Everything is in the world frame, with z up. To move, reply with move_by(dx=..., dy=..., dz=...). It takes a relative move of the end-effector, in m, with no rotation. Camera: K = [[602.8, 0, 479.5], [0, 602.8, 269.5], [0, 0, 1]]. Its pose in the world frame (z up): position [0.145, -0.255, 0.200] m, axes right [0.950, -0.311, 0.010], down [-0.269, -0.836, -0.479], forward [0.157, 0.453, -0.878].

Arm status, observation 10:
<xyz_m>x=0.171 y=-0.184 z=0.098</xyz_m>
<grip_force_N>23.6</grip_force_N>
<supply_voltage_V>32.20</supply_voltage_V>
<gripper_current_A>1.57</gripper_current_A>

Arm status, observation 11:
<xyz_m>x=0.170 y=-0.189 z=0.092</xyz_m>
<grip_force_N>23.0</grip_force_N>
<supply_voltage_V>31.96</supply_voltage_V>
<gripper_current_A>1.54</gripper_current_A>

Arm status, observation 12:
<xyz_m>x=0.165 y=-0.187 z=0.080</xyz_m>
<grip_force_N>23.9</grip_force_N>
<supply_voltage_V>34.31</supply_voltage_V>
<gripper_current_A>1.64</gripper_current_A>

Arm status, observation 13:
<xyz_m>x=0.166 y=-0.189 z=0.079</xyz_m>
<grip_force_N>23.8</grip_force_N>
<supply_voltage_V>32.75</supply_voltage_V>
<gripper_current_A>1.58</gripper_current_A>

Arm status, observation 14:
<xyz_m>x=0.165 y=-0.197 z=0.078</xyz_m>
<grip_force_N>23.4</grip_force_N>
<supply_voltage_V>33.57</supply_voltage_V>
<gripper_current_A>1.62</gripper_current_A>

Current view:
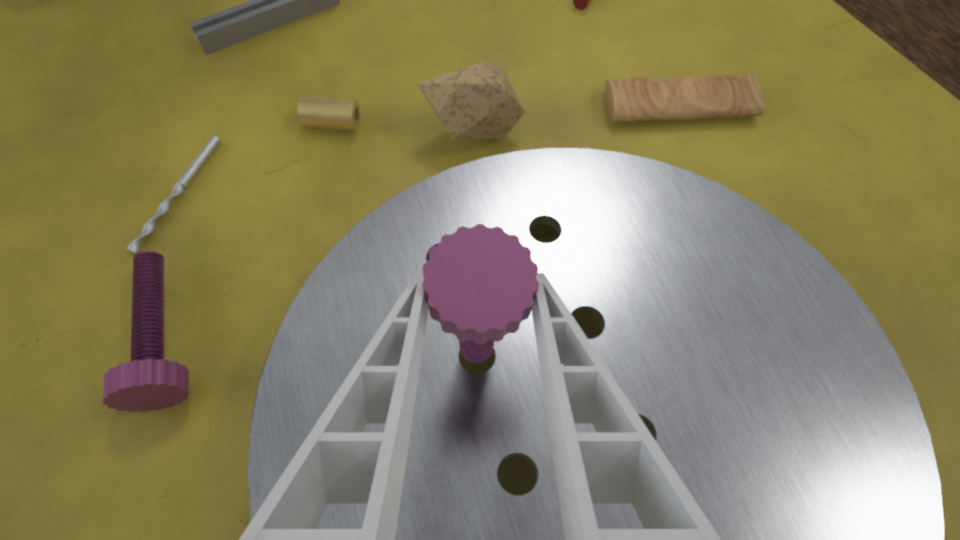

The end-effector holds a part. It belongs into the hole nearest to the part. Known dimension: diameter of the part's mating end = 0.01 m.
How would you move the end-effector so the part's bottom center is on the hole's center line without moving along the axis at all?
move_by(dx=0.000, dy=0.000, dz=0.000)
